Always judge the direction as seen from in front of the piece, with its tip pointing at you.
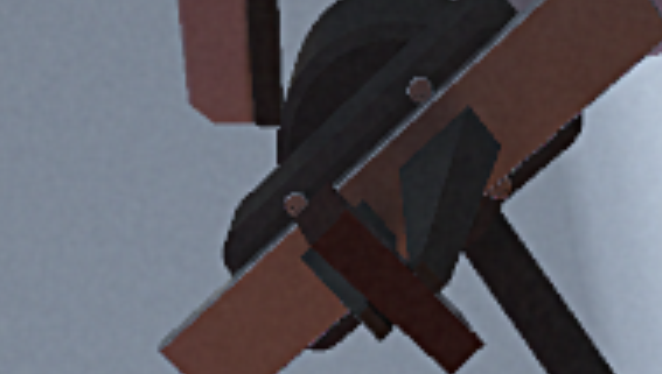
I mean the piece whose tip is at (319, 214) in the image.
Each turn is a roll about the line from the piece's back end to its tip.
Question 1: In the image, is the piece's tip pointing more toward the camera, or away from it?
Toward

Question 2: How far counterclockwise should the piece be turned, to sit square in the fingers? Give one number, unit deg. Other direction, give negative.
-9
